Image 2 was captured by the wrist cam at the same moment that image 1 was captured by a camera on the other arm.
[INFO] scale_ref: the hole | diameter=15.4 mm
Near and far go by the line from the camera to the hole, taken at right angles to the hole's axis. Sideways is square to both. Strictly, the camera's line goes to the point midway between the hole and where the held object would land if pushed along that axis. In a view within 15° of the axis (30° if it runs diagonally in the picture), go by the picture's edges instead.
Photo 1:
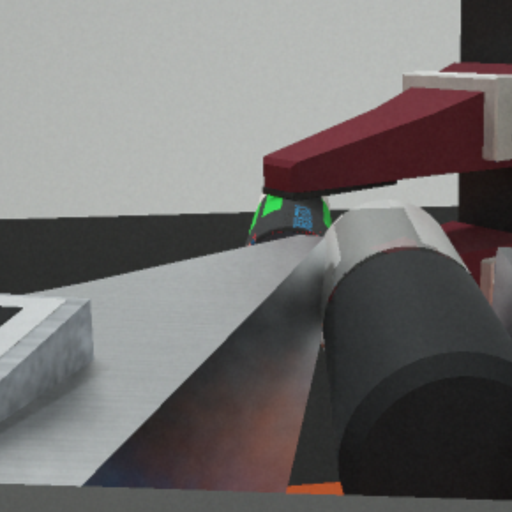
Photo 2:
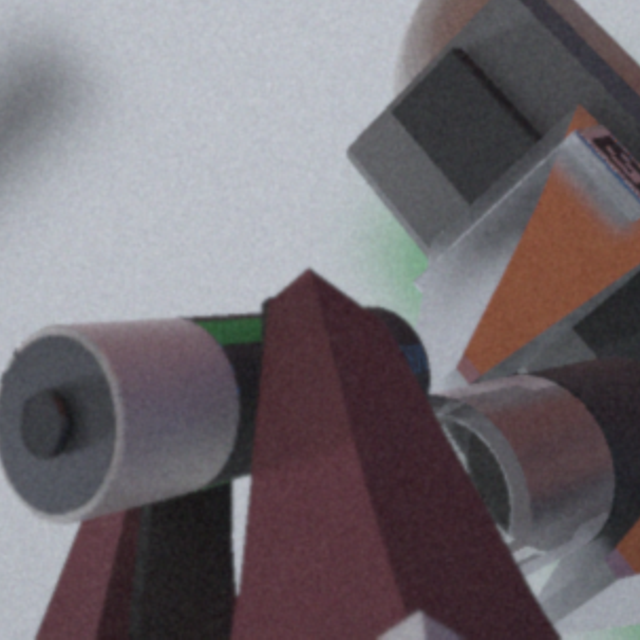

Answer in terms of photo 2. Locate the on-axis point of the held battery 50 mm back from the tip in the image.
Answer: (52,422)
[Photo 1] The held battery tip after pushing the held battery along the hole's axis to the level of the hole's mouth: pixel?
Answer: (288,276)
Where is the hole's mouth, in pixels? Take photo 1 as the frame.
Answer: (384,265)
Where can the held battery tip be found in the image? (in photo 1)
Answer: (288,273)
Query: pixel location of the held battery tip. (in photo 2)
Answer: (375,371)
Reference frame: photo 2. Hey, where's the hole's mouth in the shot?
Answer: (442,495)
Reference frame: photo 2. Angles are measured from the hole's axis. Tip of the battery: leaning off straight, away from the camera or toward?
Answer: Away
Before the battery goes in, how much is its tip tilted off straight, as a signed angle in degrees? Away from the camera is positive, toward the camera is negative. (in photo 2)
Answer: +4°
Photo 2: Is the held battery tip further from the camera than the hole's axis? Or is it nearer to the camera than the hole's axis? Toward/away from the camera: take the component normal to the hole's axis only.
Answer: Further
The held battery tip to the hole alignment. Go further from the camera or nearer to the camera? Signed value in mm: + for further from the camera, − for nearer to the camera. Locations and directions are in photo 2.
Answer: -3.2
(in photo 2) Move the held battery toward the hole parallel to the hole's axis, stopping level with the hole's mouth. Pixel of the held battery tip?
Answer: (382,369)
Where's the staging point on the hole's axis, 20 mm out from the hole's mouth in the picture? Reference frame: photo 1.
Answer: (371,226)
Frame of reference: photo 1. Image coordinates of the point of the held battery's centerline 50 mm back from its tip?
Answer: (294,206)
